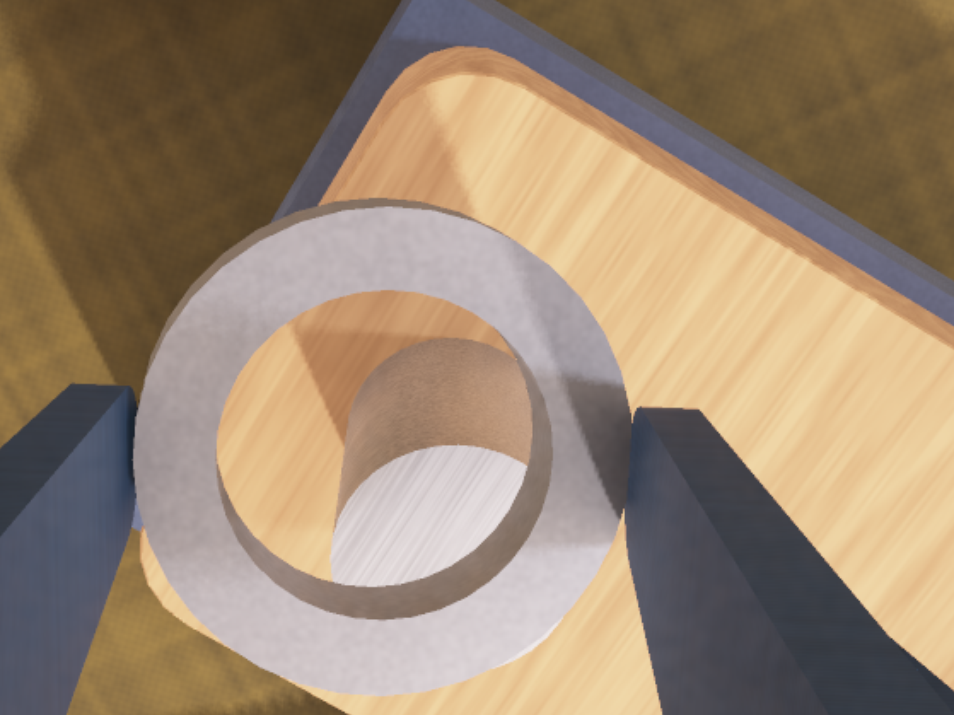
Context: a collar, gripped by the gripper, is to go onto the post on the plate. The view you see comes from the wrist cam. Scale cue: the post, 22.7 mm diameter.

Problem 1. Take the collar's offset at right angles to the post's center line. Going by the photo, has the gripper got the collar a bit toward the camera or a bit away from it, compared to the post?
A bit toward the camera, 17.4 mm.

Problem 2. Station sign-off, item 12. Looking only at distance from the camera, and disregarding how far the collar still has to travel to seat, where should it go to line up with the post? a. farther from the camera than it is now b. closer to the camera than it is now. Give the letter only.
a

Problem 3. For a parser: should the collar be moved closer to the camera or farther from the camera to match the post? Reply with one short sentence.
It should be moved farther from the camera.

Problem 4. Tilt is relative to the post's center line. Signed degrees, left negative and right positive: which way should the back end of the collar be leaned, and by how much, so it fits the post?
-7°

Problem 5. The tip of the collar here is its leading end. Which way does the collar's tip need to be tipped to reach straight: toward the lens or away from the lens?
Toward the lens, by 7°.

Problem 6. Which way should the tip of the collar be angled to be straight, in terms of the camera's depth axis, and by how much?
Toward the camera, 7°

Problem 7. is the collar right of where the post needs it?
no

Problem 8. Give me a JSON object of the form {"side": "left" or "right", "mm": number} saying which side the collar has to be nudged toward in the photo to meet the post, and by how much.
{"side": "right", "mm": 7.0}
